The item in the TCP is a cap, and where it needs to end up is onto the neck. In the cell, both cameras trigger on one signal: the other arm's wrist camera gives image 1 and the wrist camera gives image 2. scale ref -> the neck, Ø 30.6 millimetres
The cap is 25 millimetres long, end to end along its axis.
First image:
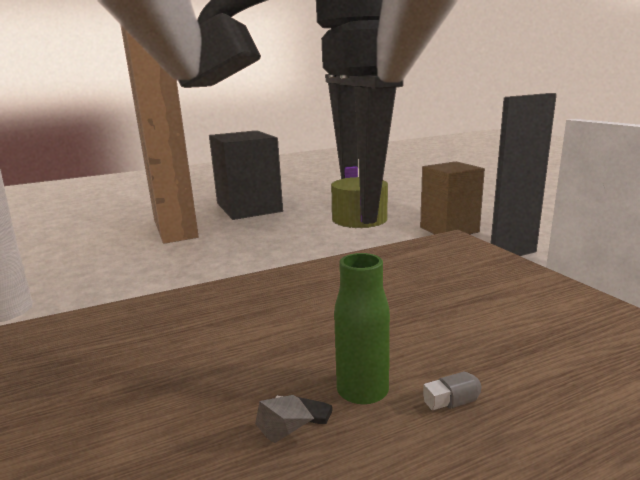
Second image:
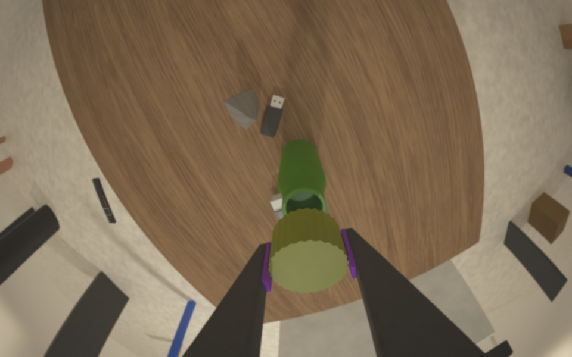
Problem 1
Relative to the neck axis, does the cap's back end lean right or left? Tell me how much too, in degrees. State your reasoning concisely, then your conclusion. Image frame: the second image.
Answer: Leading end at (306, 236)
20 mm back along its center line: (308, 262)
If it were straight, that would be at (308, 262)
The difference has a component of 0.1 px left
At about 2.08 px/mm, that's 0.1 / 2.08 = 0.0 mm
Its back end leans asin(0.0 / 20) = 0° that way
So: 0°
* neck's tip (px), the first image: (361, 260)
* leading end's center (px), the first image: (359, 219)
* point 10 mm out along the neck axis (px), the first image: (360, 247)
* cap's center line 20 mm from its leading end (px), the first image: (359, 190)
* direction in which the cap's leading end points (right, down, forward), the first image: [0.03, 0.94, 0.35]
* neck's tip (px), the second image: (304, 208)
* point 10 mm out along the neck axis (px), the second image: (305, 216)
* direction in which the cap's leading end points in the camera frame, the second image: [0.03, -0.42, 0.91]
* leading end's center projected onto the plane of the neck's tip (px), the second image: (304, 207)
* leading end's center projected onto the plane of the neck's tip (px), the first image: (360, 260)
